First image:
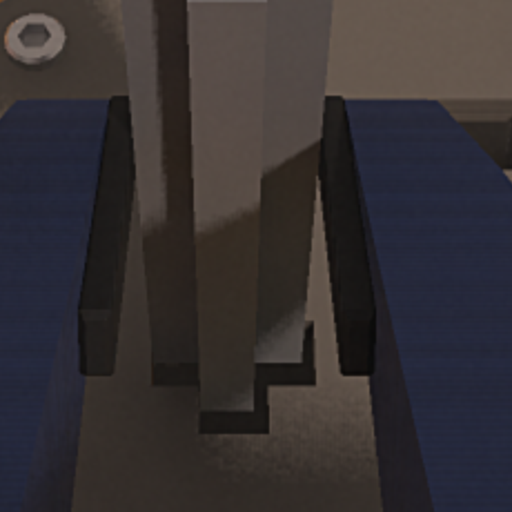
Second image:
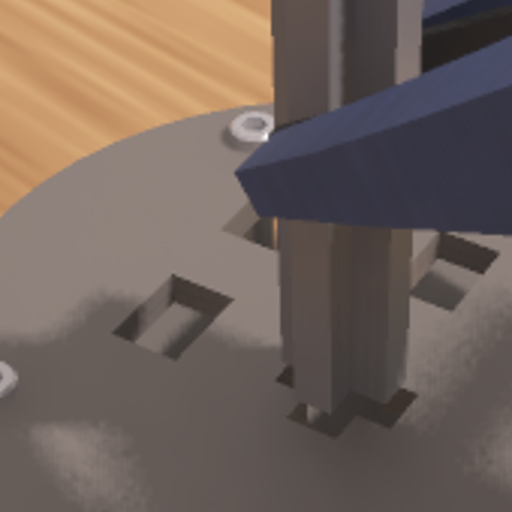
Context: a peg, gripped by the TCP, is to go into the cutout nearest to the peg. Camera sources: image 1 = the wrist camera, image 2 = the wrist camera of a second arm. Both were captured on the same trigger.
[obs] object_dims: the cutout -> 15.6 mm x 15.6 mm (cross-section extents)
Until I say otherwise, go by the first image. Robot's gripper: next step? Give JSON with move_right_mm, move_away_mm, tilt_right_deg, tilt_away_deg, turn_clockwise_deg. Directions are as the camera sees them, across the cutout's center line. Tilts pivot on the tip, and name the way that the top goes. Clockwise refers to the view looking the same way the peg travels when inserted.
{"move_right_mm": 0.6, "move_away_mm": 0.0, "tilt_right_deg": 0, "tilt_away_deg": 0, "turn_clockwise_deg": 0}
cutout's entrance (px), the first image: [233, 353]
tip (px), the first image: [227, 339]
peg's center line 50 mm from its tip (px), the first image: [227, 35]
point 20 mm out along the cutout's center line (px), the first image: [234, 256]
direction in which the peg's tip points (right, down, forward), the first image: [0.00, 0.63, 0.77]
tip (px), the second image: [343, 370]
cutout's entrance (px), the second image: [346, 387]
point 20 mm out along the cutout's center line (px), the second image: [347, 253]
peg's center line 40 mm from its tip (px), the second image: [345, 72]
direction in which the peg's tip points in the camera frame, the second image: [0.02, 0.68, 0.73]
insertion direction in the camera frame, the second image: [0.02, 0.68, 0.73]
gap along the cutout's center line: 3.3 mm
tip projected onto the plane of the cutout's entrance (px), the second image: [343, 390]
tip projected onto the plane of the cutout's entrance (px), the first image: [227, 353]

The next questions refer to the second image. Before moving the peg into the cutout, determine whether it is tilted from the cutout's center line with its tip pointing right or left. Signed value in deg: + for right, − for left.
0

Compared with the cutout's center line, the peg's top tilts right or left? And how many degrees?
0 degrees

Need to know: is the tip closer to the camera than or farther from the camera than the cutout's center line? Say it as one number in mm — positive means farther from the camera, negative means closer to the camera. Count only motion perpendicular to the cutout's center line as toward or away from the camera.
-0.5
